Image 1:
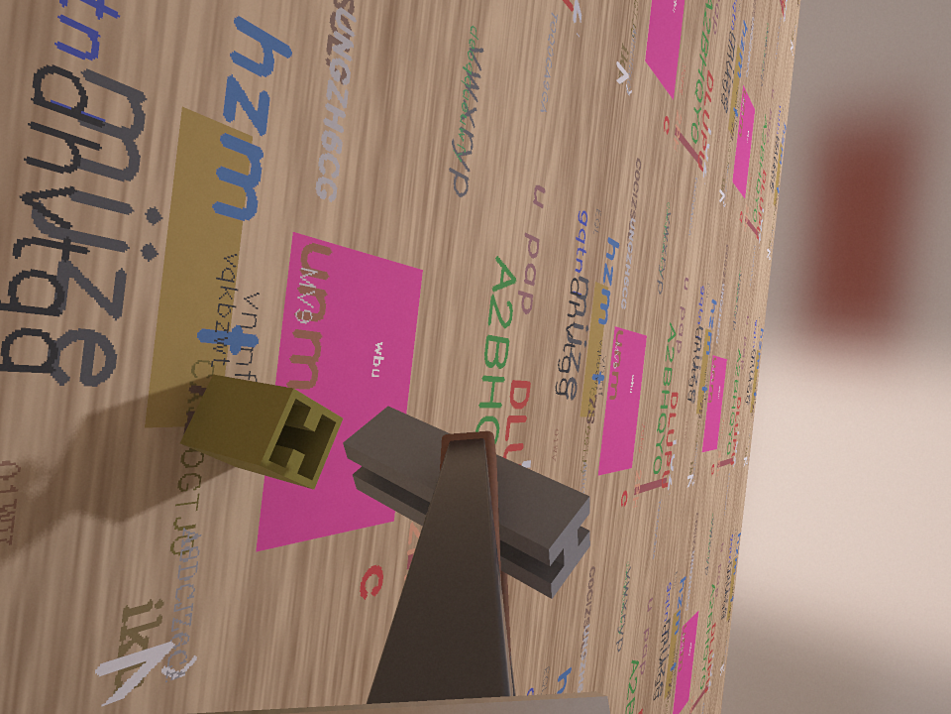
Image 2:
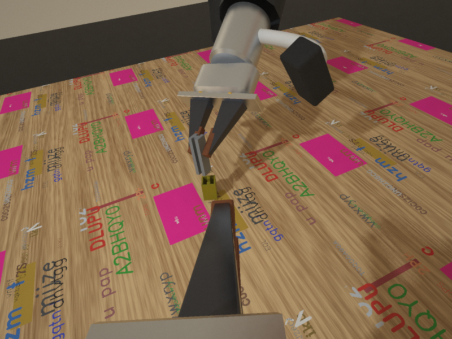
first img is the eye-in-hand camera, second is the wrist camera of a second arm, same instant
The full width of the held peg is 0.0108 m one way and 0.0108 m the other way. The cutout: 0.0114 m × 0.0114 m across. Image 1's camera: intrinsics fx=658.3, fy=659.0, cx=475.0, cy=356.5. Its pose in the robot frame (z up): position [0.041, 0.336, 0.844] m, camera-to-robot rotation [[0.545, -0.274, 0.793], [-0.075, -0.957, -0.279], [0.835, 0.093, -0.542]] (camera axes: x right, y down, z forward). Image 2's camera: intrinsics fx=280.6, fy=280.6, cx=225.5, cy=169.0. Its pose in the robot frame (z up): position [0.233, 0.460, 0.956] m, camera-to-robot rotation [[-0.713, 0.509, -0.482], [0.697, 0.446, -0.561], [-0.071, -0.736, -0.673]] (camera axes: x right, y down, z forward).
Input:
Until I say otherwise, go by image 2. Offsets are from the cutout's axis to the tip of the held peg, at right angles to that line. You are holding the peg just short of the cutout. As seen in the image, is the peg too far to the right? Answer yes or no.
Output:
No

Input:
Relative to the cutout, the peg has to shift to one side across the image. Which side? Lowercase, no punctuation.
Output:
right

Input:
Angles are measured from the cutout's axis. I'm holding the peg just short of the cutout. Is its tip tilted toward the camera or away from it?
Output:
Toward the camera.

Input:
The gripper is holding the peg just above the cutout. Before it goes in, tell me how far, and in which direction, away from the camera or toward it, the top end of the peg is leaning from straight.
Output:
10.9 degrees, away from the camera

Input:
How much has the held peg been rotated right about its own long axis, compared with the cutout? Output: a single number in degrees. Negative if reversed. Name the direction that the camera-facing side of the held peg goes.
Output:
-31.3

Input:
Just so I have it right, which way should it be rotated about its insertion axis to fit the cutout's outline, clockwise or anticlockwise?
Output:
Anticlockwise

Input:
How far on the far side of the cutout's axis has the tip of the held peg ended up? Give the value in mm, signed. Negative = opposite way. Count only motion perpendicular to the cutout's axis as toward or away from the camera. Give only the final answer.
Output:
-1.6

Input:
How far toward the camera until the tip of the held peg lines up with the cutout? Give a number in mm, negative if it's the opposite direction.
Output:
-1.6
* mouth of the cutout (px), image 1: [304, 440]
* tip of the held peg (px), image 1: [372, 447]
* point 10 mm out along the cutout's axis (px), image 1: [345, 449]
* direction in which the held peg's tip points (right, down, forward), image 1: [-0.79, -0.28, 0.54]
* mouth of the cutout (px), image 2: [208, 180]
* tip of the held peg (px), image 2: [204, 172]
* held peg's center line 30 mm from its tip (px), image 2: [198, 145]
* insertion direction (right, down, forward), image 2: [0.07, 0.74, 0.67]
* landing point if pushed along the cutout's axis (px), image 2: [205, 181]
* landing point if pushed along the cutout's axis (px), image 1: [318, 435]

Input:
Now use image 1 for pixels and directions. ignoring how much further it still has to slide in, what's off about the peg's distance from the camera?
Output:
it's too far

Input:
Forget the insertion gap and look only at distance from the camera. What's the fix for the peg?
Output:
Move it toward the camera.

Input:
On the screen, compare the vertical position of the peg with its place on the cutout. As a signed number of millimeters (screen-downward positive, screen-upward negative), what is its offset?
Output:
-1.4 mm

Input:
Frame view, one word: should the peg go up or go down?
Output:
down

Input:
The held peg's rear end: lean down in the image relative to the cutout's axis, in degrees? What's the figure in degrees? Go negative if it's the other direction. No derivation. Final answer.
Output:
11.0

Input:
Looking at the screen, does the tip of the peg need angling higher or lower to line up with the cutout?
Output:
Lower
